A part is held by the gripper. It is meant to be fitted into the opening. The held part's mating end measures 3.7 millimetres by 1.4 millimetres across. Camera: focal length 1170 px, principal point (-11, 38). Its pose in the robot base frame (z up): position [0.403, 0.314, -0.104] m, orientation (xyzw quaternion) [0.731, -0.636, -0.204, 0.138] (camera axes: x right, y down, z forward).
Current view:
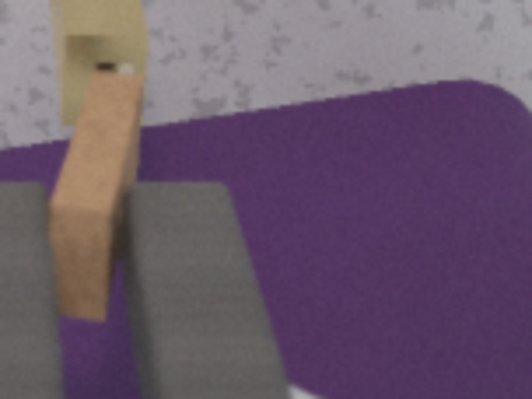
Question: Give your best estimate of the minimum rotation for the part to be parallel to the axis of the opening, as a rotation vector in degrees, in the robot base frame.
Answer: [13, -1, 0]
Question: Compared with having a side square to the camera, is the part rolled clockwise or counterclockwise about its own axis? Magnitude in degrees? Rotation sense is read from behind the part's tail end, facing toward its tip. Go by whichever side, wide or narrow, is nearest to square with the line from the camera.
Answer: 10° counterclockwise
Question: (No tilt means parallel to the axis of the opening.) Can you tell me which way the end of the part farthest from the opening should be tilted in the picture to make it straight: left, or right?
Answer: Right
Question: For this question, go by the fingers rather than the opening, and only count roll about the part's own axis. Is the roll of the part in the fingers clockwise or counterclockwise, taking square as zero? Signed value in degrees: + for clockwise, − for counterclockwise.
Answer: 0
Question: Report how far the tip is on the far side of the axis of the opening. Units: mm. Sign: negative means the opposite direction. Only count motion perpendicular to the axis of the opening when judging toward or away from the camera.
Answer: -0.4
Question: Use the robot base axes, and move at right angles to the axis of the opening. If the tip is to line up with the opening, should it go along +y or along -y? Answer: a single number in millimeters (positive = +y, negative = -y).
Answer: 2.0
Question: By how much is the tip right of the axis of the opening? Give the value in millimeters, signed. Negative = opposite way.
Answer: 2.3
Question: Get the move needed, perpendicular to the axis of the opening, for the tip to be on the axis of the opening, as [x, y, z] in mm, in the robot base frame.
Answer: [-1.1, 2.0, 0.3]
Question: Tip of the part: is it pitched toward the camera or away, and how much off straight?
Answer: Away, 5°
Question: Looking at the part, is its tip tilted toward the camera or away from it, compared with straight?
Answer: away
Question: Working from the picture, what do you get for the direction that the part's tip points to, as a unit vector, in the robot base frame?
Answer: [-0.03, -0.10, -0.99]
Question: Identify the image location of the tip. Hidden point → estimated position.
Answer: (127, 79)
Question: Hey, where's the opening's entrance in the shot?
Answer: (104, 81)
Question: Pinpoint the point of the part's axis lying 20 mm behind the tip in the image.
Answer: (99, 182)
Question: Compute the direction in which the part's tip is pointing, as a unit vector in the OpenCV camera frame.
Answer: [0.22, -0.42, 0.88]
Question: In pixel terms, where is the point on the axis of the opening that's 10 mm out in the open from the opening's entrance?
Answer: (113, 132)
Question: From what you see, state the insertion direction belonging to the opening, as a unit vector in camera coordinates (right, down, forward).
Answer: [0.00, -0.46, 0.89]
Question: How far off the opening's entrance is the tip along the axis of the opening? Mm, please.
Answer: 1.2 mm
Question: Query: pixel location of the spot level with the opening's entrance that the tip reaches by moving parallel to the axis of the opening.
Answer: (125, 73)
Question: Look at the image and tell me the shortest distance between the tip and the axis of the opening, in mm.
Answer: 2.3
